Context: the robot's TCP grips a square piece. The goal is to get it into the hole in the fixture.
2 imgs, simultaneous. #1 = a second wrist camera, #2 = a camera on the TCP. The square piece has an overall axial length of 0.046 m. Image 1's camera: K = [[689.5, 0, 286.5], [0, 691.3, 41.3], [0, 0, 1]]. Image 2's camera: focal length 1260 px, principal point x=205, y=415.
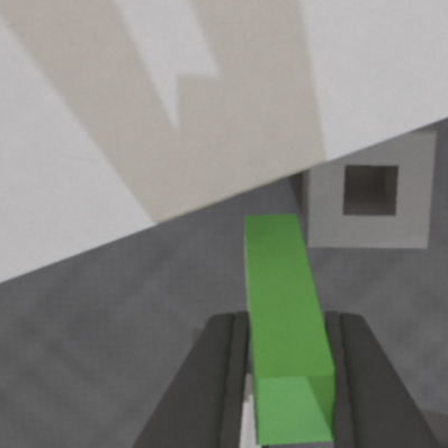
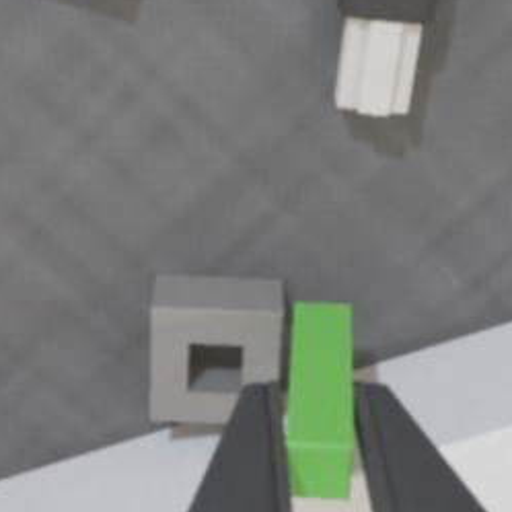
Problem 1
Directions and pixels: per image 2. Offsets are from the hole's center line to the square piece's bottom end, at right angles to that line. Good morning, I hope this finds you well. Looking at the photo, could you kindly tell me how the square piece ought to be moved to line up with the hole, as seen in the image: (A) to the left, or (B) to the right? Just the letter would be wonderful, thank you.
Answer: A
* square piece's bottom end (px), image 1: x=270, y=238
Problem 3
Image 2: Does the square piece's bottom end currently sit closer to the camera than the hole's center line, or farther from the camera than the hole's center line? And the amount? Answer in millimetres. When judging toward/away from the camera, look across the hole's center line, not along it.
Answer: 8 mm closer
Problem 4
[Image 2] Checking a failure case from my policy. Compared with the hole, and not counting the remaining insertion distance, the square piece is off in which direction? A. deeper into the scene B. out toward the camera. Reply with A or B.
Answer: B
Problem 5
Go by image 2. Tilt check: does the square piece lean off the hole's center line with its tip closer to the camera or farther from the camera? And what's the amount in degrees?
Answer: 1° closer
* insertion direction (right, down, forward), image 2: [0.03, -0.50, 0.86]
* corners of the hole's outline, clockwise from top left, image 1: x=344, y=164, x=398, y=165, x=395, y=216, x=342, y=215
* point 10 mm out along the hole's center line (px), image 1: x=379, y=213
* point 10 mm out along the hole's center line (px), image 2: x=213, y=396
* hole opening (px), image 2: x=215, y=369
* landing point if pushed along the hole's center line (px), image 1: x=270, y=236
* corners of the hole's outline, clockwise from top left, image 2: x=188, y=343, x=244, y=345, x=241, y=394, x=186, y=392
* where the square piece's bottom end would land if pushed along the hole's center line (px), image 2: x=321, y=326
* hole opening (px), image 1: x=370, y=190
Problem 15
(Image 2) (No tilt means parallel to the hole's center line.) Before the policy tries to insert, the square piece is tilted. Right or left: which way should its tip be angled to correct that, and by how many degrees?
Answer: Left, 3 degrees
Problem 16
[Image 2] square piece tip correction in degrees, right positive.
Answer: -3
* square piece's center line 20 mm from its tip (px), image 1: x=278, y=294
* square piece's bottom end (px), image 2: x=321, y=327
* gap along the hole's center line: 0 mm
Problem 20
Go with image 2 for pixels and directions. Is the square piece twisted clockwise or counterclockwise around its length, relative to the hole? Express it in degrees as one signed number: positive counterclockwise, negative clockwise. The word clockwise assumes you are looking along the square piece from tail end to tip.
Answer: 2
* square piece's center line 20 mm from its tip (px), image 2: x=320, y=383
